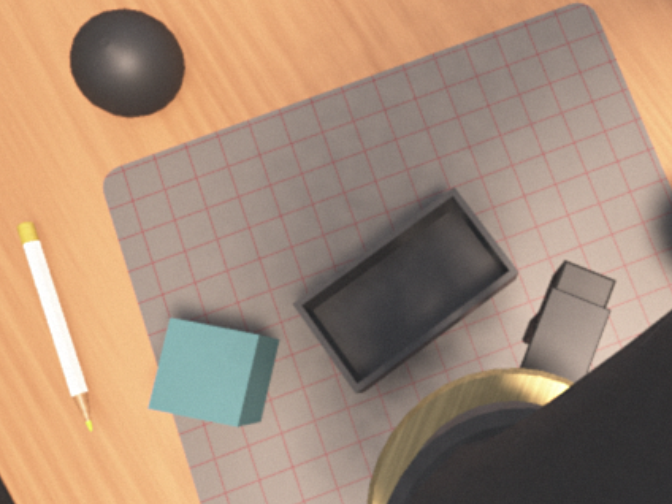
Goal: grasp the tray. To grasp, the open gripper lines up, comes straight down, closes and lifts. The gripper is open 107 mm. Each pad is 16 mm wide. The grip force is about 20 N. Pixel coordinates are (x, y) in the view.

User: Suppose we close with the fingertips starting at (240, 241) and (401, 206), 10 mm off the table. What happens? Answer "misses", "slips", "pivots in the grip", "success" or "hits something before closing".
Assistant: misses
